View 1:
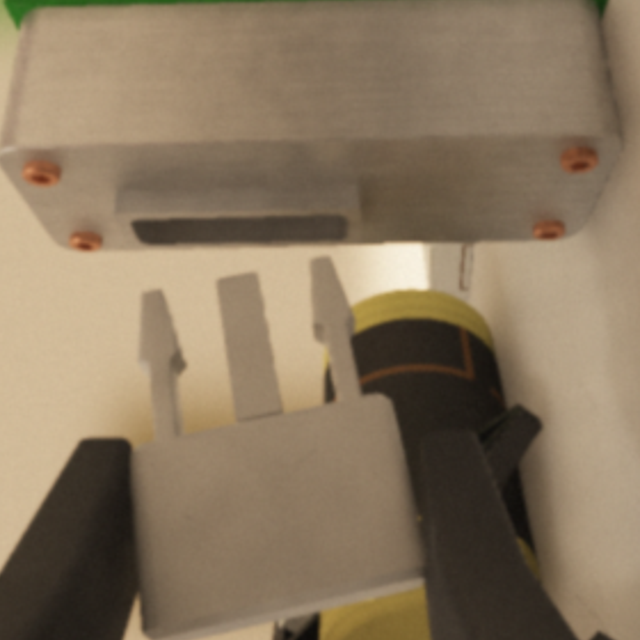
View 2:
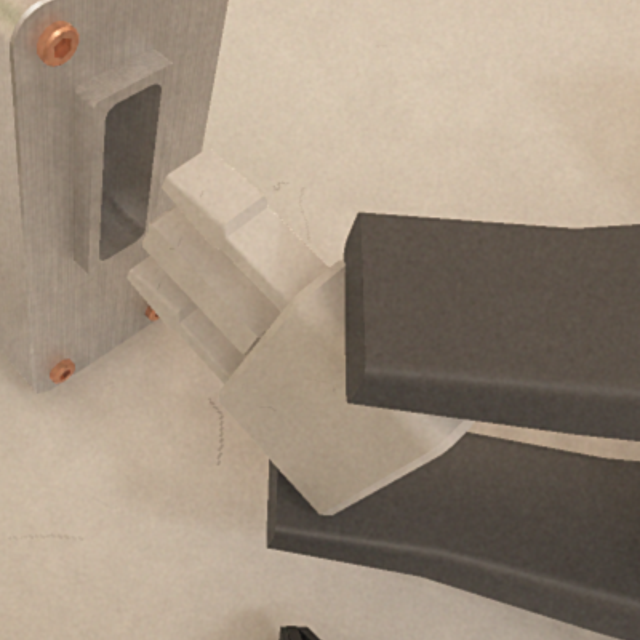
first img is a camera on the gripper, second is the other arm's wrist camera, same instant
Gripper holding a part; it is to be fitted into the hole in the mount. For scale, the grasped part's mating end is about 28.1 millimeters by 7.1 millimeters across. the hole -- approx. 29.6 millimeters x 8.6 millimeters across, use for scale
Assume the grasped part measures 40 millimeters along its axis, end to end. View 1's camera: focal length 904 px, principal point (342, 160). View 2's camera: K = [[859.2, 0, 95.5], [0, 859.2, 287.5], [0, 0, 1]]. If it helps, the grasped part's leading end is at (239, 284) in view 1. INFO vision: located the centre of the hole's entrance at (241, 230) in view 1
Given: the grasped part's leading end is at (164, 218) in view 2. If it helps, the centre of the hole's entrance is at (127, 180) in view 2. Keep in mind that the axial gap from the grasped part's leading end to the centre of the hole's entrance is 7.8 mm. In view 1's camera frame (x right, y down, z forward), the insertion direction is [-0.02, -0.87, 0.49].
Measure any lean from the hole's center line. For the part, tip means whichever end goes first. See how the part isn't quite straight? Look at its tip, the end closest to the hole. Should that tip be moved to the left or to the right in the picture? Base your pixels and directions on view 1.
Right
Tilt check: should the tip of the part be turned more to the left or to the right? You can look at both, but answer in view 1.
right
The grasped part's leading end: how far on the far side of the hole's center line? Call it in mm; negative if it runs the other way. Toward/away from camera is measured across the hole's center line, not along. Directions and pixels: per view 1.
0.4
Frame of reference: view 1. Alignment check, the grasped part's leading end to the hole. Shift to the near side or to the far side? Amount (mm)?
0.4 mm to the near side
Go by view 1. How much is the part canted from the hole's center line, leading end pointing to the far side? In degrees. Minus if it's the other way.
5
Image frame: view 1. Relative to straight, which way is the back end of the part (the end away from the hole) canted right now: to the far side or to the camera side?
Camera side
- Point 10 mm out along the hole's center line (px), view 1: (238, 299)
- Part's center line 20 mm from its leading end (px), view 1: (262, 431)
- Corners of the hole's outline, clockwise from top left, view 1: (127, 219), (347, 214), (348, 240), (141, 245)
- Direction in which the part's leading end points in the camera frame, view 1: [-0.20, -0.82, 0.53]
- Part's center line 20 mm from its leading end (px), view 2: (275, 335)
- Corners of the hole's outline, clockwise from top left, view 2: (105, 109), (162, 79), (144, 236), (98, 264)
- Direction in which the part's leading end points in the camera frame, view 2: [-0.64, -0.72, 0.26]
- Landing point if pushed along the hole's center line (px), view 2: (125, 181)
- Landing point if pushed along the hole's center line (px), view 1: (241, 231)
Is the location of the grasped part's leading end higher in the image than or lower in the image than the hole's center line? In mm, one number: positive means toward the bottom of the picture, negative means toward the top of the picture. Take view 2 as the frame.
0.3
